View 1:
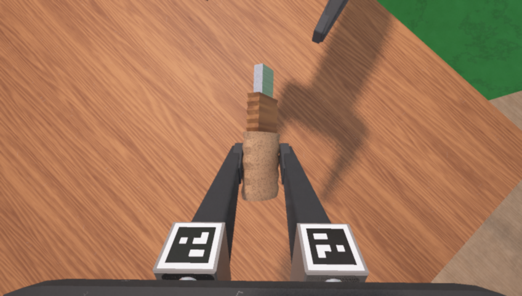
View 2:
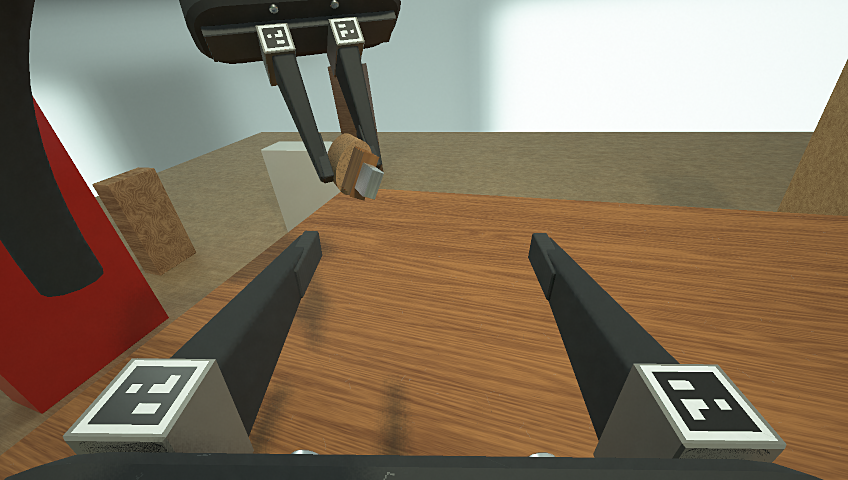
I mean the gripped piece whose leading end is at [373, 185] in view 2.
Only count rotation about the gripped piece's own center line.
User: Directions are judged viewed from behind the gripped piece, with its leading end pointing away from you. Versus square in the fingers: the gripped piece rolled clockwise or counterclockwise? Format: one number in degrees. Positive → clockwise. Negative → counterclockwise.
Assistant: -31
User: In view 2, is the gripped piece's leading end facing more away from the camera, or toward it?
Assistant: Toward
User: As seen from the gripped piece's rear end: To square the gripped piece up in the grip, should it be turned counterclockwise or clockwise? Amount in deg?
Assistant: Clockwise, 31 degrees
